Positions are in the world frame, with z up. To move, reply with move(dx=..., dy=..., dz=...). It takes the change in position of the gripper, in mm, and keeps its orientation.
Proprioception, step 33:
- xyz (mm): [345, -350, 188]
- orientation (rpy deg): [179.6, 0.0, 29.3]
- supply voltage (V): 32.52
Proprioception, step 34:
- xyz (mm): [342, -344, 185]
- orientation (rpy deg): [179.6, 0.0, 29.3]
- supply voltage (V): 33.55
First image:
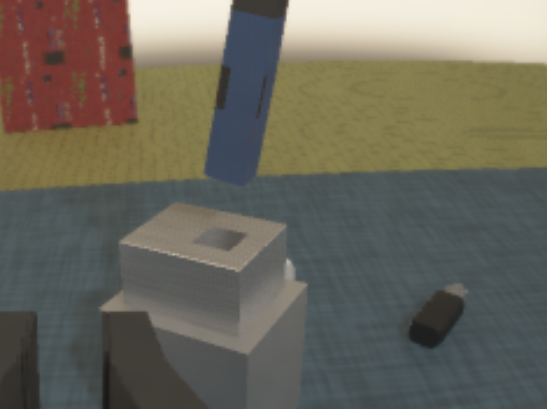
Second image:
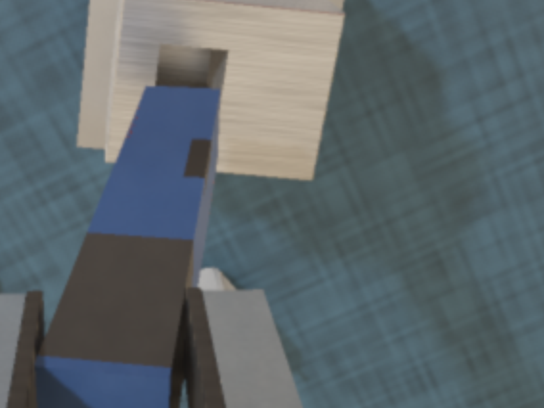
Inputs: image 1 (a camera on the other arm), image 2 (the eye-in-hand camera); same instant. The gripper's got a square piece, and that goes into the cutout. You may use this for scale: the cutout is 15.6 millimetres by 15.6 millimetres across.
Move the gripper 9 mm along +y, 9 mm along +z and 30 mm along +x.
move(dx=30, dy=9, dz=9)
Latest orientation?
[179.6, 0.0, 29.3]
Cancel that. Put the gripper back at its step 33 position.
move(dx=3, dy=-6, dz=3)
